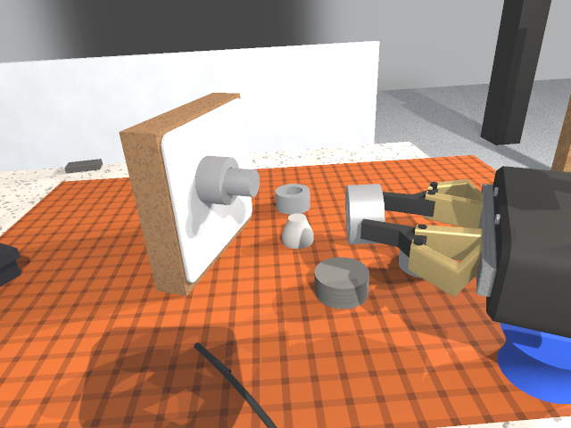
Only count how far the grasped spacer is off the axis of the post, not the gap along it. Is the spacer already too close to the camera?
Yes
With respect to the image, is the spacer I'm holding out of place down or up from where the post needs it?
down
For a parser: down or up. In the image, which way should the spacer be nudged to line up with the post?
up
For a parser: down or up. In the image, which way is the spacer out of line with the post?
down
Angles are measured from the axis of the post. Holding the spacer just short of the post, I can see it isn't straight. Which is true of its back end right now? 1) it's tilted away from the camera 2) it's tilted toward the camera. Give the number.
1
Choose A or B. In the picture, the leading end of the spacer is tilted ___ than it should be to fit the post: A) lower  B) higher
A
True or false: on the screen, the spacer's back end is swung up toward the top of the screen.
True
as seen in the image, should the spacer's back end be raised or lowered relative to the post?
it should be lowered.
